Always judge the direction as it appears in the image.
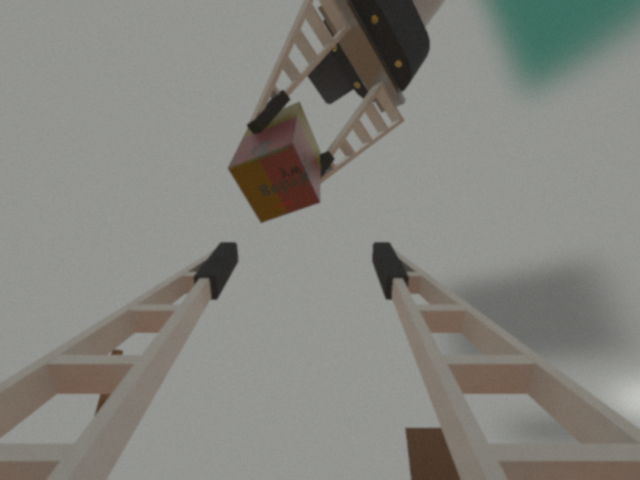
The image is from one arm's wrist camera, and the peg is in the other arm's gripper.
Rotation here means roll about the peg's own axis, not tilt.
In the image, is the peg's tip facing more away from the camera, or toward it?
Toward
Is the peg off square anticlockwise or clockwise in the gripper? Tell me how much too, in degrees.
14° clockwise
